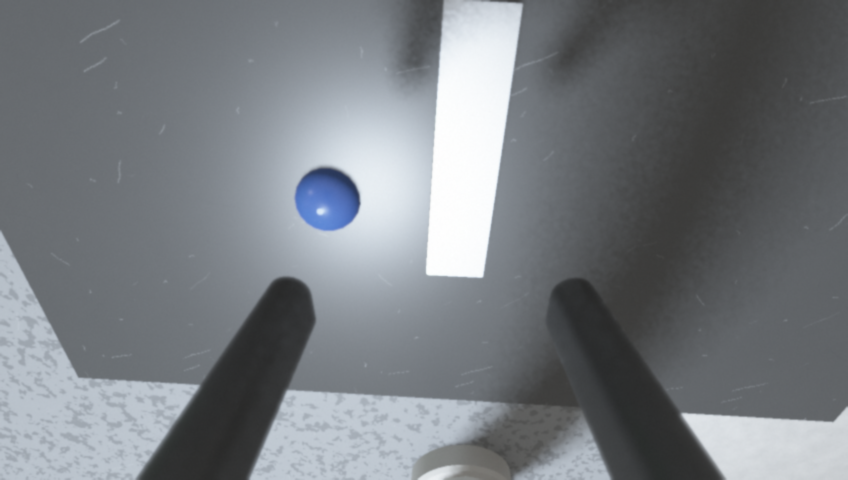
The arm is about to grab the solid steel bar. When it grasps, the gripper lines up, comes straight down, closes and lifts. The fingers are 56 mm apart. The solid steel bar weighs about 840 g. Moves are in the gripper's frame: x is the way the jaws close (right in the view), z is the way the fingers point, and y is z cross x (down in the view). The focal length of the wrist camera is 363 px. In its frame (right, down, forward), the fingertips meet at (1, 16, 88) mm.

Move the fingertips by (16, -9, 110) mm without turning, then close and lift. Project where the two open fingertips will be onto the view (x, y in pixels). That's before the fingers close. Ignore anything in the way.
(407, 154) and (519, 154)

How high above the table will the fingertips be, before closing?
15 mm

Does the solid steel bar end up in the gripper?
Yes.

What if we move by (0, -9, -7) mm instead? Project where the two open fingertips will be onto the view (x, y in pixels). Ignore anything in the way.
(297, 290) and (559, 292)

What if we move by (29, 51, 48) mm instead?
(431, 330) and (565, 331)

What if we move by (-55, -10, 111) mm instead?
(266, 150) and (377, 150)

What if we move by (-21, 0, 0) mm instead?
(227, 303) and (457, 304)
